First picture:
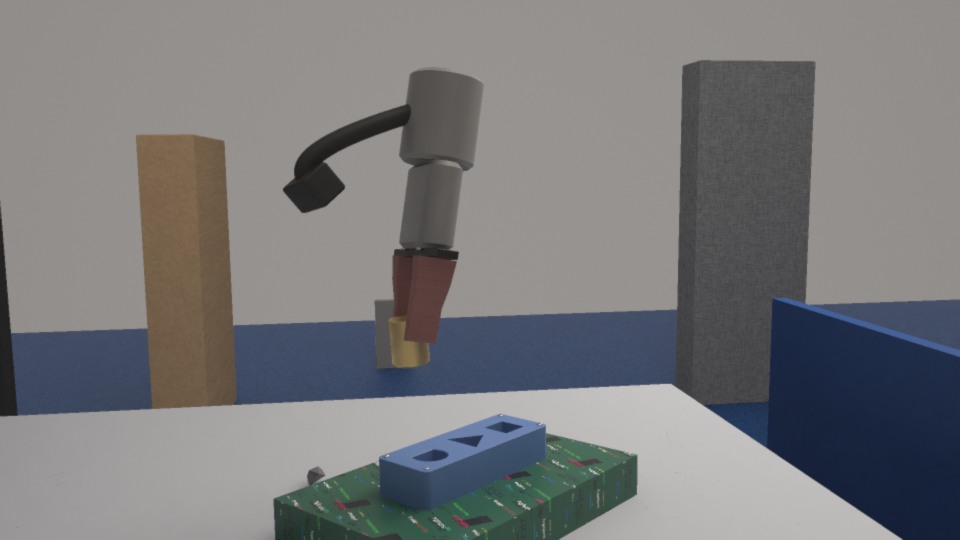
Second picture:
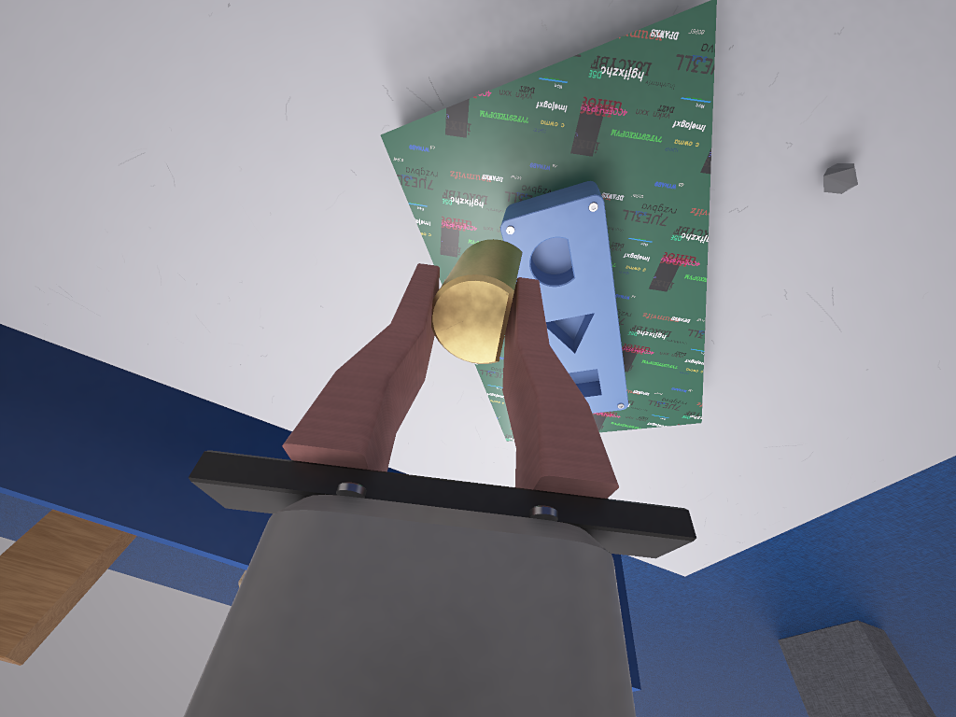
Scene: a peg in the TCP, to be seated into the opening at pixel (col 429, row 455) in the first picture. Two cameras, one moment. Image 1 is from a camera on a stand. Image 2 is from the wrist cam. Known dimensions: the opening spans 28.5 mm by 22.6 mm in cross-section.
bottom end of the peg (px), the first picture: (411, 363)
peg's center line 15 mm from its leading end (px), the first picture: (409, 343)
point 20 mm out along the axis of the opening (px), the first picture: (429, 430)
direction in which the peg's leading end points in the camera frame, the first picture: [0.06, 0.98, 0.19]
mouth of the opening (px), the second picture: (555, 262)
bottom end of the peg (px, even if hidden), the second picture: (494, 278)
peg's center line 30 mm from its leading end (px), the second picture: (480, 316)
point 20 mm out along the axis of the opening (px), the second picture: (556, 278)
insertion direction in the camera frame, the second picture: [0.15, -0.61, 0.78]
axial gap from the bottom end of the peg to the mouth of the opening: 82.5 mm
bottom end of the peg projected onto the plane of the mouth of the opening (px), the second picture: (512, 209)
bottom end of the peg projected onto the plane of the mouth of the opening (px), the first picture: (413, 471)
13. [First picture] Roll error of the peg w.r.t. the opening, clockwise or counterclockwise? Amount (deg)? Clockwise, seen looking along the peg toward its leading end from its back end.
clockwise, 25.8°
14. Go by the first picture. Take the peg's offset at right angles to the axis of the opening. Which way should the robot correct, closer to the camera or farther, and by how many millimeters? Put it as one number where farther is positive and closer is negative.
+36.1 mm
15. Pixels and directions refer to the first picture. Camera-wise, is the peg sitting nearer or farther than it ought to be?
nearer
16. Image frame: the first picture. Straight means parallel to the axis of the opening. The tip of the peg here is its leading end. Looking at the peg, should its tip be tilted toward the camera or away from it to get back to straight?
toward
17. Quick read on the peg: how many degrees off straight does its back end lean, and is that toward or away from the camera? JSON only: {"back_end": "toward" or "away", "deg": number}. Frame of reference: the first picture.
{"back_end": "toward", "deg": 2.9}
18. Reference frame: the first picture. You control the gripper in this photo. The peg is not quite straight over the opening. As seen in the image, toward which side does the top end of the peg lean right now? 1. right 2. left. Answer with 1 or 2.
2
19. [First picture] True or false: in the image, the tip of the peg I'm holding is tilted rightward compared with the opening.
True
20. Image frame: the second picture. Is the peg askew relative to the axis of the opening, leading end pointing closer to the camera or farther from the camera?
farther
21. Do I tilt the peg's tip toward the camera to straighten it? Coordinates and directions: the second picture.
Yes.
